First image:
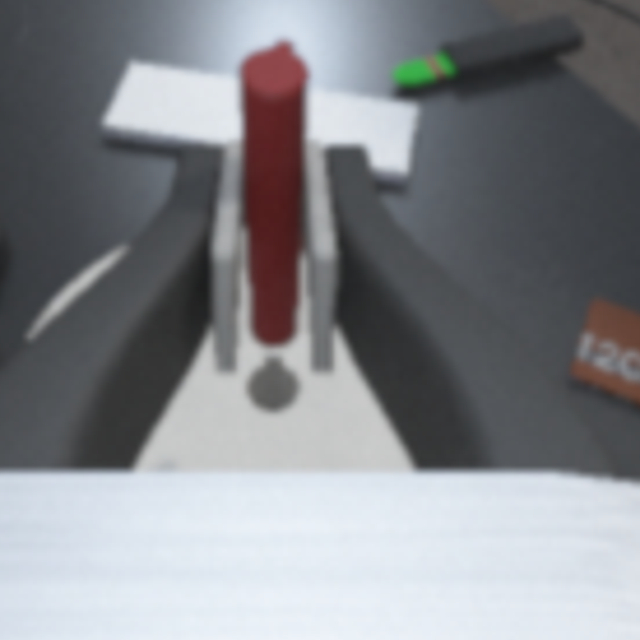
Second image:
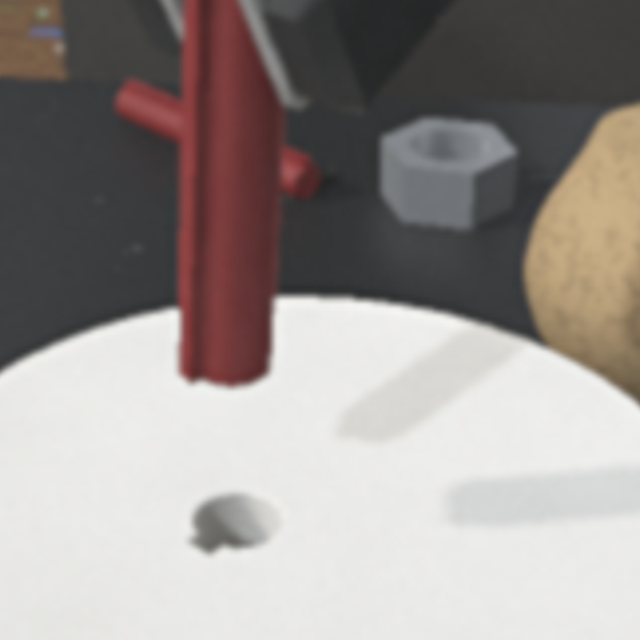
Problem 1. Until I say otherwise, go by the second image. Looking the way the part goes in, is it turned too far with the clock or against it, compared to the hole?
With it
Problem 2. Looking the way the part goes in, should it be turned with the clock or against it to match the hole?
Against it
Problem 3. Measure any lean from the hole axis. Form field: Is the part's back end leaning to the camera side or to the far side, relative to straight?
The back end leans 3° to the far side.
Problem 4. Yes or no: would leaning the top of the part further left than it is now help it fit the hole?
yes
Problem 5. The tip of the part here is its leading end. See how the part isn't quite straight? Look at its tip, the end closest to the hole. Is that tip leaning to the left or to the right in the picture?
Left
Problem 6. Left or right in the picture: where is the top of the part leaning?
Right
